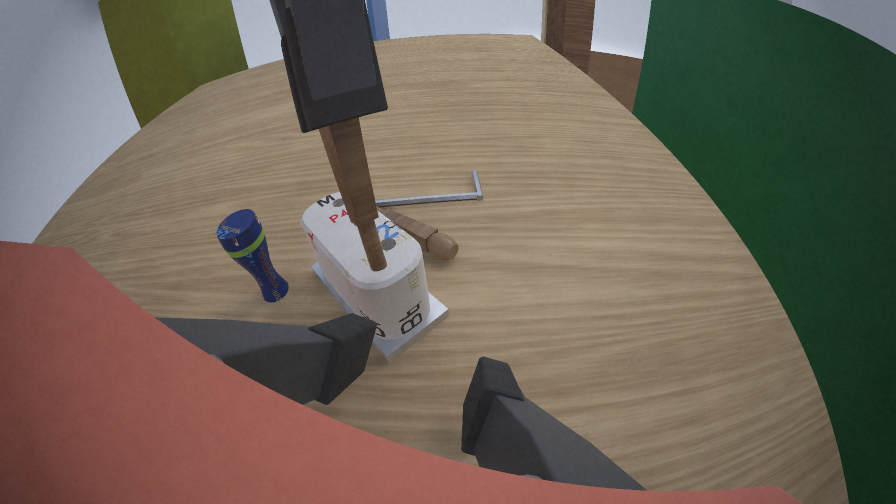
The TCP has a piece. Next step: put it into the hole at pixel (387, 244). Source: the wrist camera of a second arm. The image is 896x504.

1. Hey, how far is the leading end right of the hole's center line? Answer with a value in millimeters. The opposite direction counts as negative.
-4.5
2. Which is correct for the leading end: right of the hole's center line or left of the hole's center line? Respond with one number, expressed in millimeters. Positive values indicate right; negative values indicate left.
-4.5
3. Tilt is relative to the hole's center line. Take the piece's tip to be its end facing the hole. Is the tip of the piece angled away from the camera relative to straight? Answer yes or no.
no
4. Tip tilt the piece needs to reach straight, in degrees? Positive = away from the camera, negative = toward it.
+20°
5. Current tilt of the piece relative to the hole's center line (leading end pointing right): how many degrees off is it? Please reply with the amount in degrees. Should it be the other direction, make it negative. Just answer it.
2
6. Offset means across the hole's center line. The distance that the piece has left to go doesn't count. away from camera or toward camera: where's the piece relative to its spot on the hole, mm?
toward camera, 14.5 mm
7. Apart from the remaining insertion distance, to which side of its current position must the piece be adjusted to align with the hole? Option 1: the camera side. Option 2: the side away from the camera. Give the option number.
2
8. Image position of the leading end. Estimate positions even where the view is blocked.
(379, 267)
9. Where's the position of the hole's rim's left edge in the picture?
(379, 246)
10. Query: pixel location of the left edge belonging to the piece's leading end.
(371, 269)
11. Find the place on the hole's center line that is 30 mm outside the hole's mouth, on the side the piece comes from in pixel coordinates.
(370, 168)
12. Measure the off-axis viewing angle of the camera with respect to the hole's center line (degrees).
47
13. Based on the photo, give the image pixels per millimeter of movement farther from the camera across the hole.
2.0
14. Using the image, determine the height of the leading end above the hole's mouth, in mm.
5.3
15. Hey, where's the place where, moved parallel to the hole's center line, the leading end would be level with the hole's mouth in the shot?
(382, 278)
